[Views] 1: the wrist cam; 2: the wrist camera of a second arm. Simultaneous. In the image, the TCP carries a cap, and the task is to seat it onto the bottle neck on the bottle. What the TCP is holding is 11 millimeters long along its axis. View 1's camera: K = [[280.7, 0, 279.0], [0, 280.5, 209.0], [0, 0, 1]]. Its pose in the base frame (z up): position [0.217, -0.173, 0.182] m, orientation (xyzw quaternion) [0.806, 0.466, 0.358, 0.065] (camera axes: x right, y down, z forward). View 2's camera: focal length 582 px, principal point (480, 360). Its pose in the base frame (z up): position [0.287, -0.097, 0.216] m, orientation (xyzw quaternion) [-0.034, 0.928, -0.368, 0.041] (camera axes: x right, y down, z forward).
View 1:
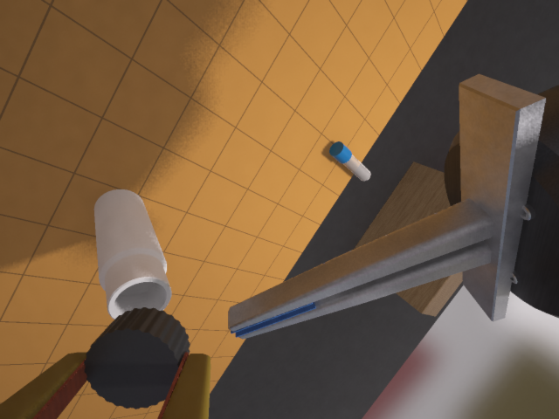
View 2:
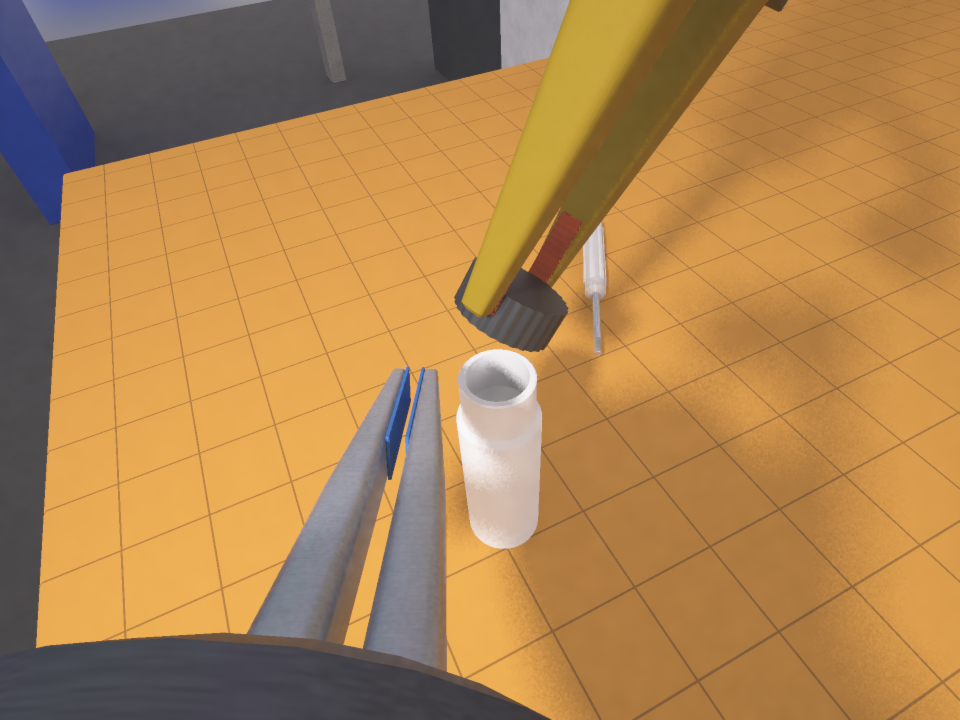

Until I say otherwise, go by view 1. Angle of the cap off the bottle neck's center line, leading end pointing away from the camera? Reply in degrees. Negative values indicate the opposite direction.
19
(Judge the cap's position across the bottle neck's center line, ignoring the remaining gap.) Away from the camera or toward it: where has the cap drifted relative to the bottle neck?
Toward it
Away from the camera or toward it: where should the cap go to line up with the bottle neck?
Away from it
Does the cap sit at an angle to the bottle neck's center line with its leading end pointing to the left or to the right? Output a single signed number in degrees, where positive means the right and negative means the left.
29
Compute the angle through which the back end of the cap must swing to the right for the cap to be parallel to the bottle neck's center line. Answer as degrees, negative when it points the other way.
29
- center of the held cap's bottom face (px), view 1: (148, 344)
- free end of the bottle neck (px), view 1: (141, 301)
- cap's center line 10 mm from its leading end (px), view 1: (134, 366)
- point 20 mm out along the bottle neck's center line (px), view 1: (150, 339)
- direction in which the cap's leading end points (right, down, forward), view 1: [-0.03, -0.21, 0.98]
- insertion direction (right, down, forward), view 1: [-0.52, -0.44, 0.74]
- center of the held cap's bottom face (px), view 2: (501, 320)
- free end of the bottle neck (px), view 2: (497, 376)
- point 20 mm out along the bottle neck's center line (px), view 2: (495, 328)
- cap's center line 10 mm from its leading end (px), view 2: (518, 289)
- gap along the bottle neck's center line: 23 mm
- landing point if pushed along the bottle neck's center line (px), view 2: (503, 376)
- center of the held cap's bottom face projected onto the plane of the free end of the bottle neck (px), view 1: (138, 299)
